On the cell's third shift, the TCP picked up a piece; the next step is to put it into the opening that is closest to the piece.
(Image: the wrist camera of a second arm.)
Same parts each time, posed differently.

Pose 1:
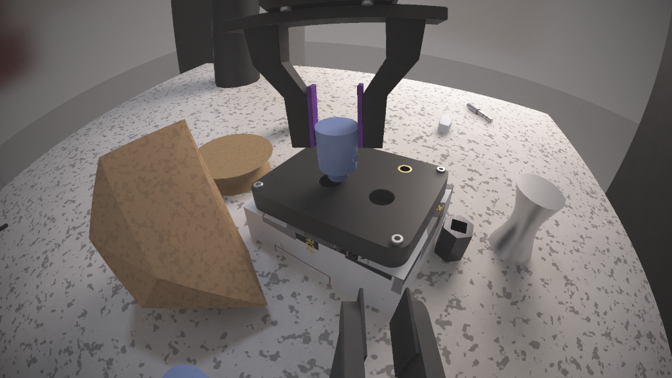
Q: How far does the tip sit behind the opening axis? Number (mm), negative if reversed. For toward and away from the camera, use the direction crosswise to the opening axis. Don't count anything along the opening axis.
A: -0.7
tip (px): (338, 176)
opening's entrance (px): (330, 180)
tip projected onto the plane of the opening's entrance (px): (338, 180)

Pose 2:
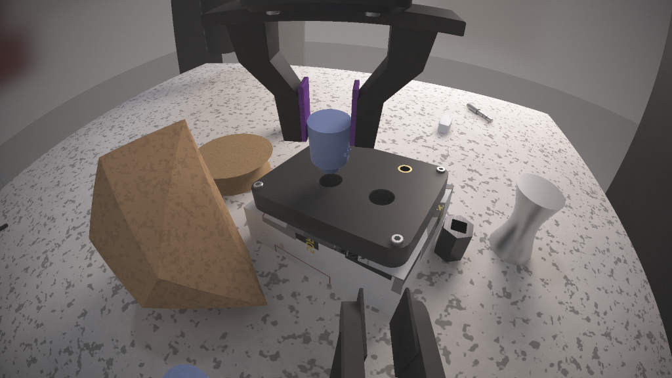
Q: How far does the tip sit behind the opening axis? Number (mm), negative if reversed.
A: +2.8
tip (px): (329, 167)
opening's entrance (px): (330, 180)
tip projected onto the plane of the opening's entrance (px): (330, 177)
